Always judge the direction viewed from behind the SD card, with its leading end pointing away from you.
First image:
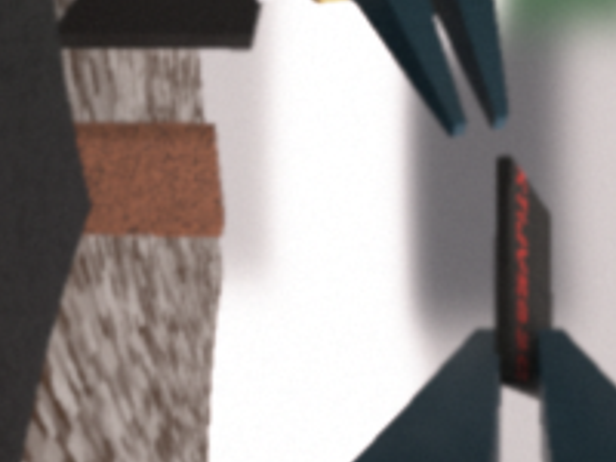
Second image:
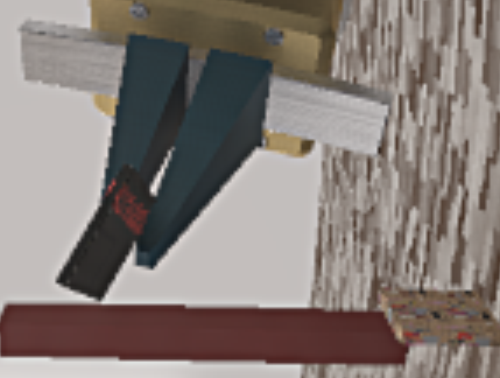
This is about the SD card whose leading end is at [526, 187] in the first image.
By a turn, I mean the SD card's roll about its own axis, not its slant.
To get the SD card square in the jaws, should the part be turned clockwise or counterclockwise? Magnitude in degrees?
16° clockwise
